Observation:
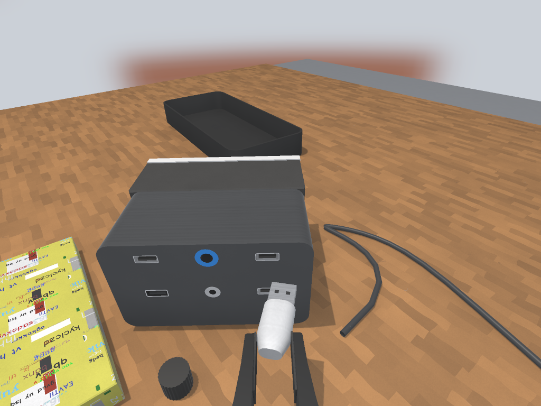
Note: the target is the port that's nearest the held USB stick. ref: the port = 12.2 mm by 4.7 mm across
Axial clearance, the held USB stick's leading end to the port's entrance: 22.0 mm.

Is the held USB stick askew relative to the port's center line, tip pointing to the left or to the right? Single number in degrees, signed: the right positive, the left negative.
12
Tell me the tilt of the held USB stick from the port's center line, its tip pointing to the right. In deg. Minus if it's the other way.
12
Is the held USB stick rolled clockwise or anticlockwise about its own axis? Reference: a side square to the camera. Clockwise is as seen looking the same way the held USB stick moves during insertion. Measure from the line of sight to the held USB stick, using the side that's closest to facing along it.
anticlockwise
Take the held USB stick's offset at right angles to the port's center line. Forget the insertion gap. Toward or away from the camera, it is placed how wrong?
Too much toward the camera
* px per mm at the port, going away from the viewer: 1.4
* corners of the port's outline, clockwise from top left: (255, 253), (278, 253), (278, 259), (256, 260)
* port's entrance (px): (267, 256)
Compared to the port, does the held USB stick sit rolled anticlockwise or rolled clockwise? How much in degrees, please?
0 degrees
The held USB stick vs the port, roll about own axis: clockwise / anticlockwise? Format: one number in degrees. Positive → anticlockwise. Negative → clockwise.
0
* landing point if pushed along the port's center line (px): (282, 254)
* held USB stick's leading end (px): (284, 286)
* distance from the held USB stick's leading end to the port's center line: 0.8 cm
